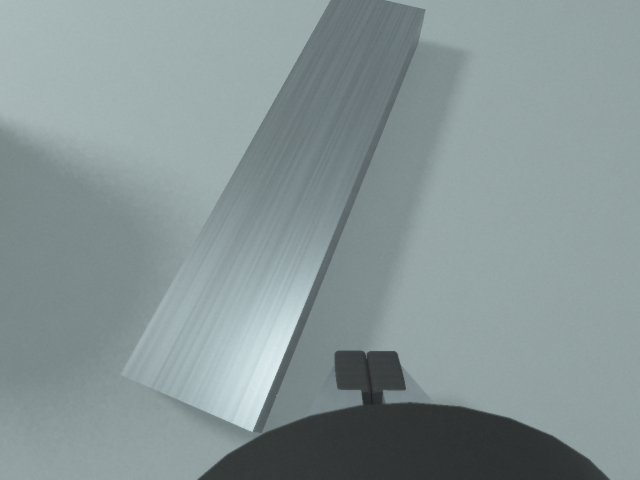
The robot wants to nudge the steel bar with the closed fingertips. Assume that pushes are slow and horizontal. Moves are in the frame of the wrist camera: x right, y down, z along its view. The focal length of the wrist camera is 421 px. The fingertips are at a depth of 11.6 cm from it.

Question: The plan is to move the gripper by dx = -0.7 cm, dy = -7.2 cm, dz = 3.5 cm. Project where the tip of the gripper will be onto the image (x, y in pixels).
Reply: (335, 142)

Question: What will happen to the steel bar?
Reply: It slides along with almost no turn.

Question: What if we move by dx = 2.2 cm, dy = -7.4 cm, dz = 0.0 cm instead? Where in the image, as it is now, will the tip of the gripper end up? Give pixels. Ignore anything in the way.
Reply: (446, 104)

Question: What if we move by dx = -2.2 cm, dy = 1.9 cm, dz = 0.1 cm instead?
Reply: (284, 441)
